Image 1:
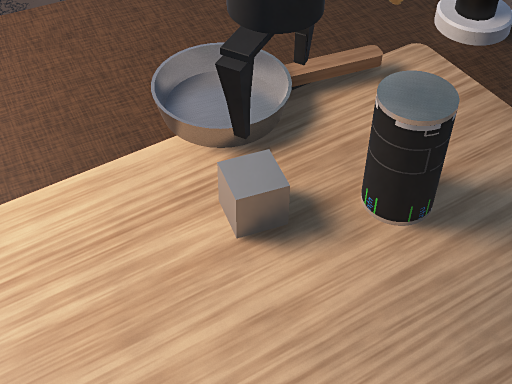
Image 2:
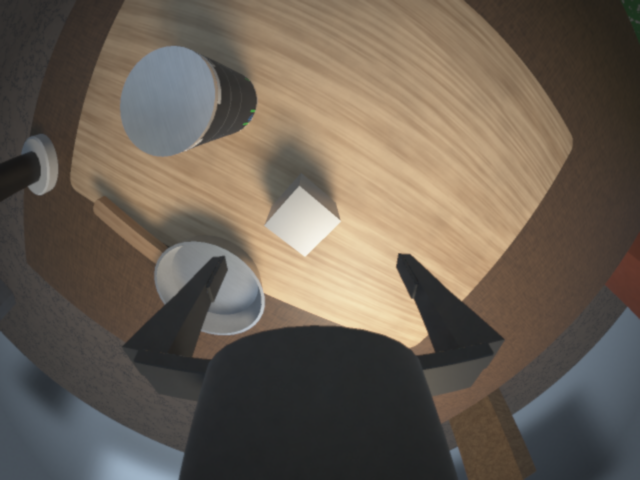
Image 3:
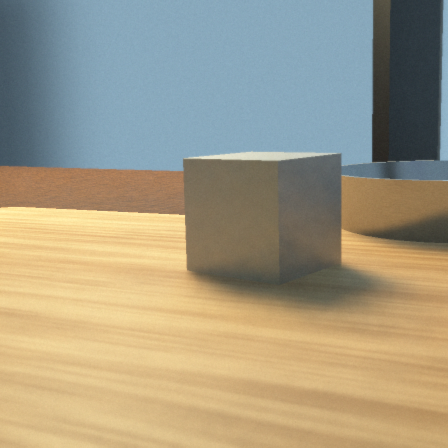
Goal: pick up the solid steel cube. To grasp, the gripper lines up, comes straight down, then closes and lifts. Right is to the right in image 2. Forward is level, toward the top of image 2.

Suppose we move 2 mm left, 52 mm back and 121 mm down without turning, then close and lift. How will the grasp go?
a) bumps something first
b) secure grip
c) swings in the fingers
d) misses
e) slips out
e

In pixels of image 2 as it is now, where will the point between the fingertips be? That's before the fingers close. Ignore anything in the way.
(309, 241)

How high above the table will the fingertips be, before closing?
25 mm

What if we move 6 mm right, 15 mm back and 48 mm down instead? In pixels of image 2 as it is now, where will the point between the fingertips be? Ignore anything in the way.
(319, 243)

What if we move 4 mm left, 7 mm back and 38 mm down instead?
(305, 241)

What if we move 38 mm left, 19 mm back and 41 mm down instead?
(257, 253)

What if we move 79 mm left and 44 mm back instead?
(194, 317)

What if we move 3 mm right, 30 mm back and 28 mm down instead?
(316, 276)

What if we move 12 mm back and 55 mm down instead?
(311, 235)

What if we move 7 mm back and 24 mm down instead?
(311, 249)

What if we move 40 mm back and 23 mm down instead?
(312, 292)
